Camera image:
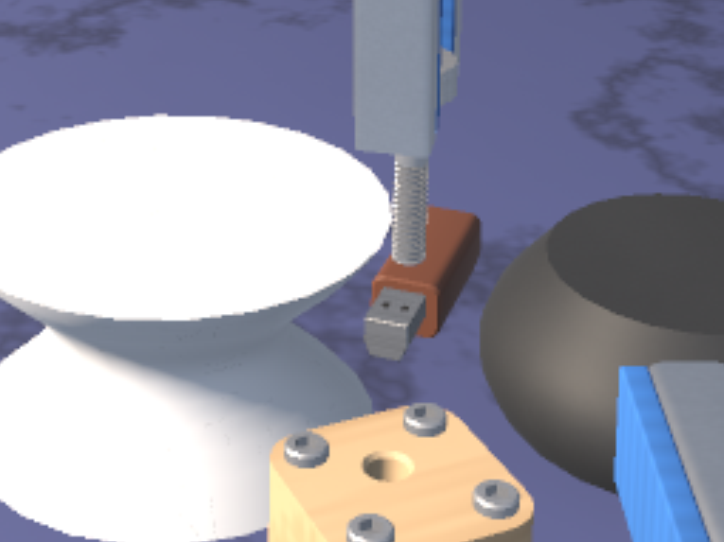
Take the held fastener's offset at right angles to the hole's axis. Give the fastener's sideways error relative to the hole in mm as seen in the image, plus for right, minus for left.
+2 mm
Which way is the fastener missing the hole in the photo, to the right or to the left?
It's missing it to the right.
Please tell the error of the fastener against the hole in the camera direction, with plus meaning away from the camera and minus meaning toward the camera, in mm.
+8 mm
